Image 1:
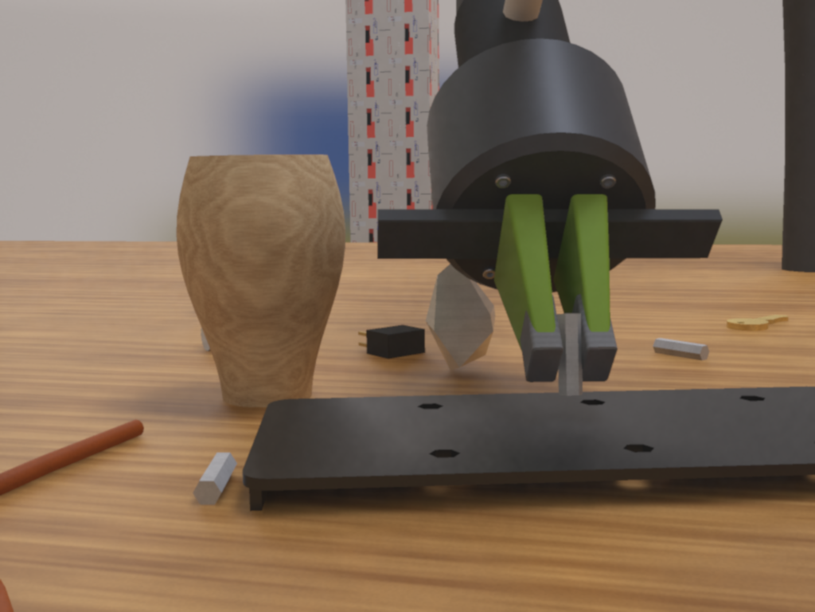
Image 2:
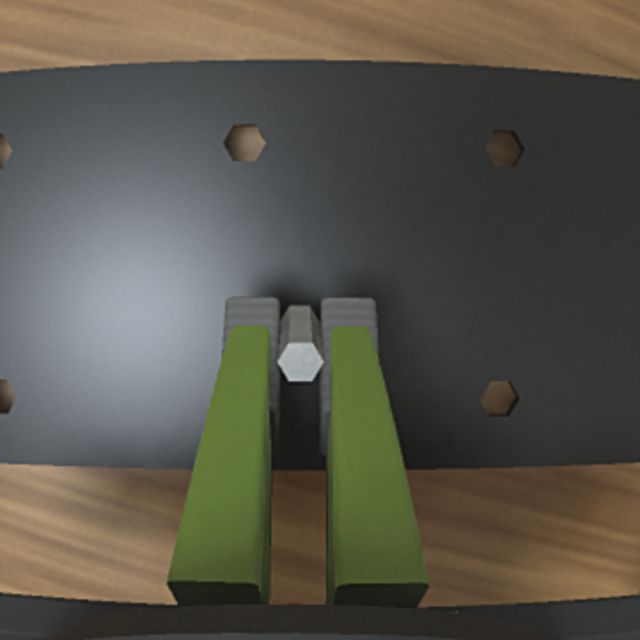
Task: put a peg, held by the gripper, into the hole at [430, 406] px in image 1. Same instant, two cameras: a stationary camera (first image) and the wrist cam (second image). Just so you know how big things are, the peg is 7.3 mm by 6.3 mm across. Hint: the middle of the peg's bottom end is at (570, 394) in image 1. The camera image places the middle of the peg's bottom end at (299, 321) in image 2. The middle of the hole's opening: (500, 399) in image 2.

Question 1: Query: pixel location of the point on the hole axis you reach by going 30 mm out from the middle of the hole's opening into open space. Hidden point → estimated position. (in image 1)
(429, 312)
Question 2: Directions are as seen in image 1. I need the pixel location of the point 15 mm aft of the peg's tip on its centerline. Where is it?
(569, 344)
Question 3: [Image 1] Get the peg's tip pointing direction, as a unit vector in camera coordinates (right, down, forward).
[0.02, 1.00, -0.02]
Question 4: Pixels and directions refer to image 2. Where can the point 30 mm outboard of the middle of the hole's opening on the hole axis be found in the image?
(546, 433)
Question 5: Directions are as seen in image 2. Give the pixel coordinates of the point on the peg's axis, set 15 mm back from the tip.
(300, 344)
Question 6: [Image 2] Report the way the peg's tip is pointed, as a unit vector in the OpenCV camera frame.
[0.01, -0.29, 0.96]
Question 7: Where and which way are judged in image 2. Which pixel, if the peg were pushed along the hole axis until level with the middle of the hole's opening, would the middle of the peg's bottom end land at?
(299, 318)
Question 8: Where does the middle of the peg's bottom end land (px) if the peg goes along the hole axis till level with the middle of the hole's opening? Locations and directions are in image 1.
(570, 416)
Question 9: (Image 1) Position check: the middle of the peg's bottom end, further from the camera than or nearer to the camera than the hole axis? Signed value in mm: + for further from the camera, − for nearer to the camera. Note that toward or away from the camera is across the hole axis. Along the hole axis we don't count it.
-10.1
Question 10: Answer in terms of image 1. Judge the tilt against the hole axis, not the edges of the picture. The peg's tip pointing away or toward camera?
toward
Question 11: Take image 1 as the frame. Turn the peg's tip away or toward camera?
away
